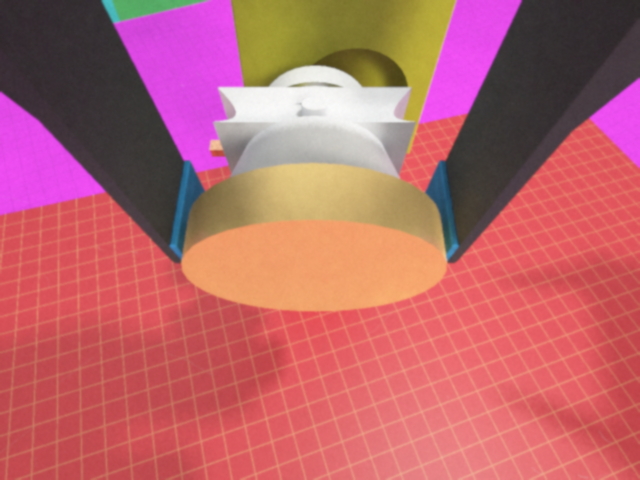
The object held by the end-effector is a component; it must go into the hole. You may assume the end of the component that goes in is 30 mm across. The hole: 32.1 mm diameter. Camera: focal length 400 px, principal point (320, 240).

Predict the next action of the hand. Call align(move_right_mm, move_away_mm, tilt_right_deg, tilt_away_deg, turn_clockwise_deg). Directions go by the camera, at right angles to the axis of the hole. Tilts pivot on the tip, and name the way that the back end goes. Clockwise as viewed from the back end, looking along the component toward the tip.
align(10.4, 1.7, 2, -7, 0)
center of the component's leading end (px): (315, 107)
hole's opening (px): (351, 100)
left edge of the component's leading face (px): (265, 110)
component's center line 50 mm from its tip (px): (314, 275)
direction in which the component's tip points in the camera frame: [0.00, -0.91, 0.42]
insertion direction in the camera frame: [-0.03, -0.85, 0.53]
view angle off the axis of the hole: 39.0 deg
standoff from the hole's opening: 3.6 mm
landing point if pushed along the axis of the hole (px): (315, 98)
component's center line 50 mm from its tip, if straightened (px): (320, 263)
